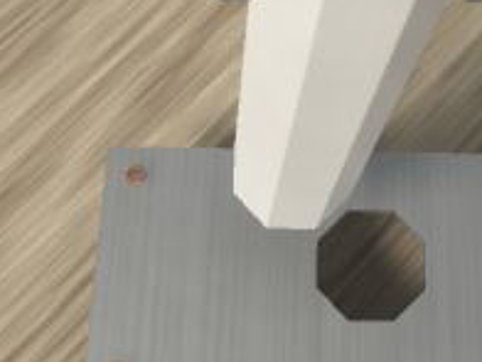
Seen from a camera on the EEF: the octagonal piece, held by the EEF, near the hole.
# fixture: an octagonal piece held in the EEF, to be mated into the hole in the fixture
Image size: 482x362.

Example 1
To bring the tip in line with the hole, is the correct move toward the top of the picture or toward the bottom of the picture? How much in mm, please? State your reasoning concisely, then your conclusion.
Tip at [292, 169], hole at [371, 264]
Gap along the axis ≈ 20.6 mm
Pushed straight in, it lands at [293, 201]
Its miss has a component of 62.7 px toward the top of the picture
Scale that way ≈ 5.63 px/mm
Offset = 62.7 / 5.63 = 11.1 mm
Final answer: Down, 11.1 mm
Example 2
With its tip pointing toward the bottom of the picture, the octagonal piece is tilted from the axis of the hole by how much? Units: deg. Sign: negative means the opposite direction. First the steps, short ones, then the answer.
Tip at [292, 169]
50 mm back along its center line: [320, 68]
If it were straight, that would be at [290, 60]
The difference has a component of 7.4 px toward the bottom of the picture
At about 7.51 px/mm, that's 7.4 / 7.51 = 1.0 mm
Its top leans asin(1.0 / 50) = 1° that way, so its tip points toward the top of the picture
Final answer: -1
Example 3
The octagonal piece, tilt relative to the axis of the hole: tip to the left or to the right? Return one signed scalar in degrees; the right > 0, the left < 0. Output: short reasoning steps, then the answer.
Tip at [292, 169]
50 mm back along its center line: [320, 68]
If it were straight, that would be at [290, 60]
The difference has a component of 31.1 px to the right
At about 7.98 px/mm, that's 31.1 / 7.98 = 3.9 mm
Its top leans asin(3.9 / 50) = 4° that way, so its tip points to the left
Final answer: -4
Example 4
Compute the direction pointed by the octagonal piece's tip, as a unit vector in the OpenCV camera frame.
[-0.11, 0.43, 0.90]
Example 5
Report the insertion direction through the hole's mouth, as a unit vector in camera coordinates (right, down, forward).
[-0.03, 0.45, 0.89]
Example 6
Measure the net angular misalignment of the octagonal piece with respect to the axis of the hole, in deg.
5°
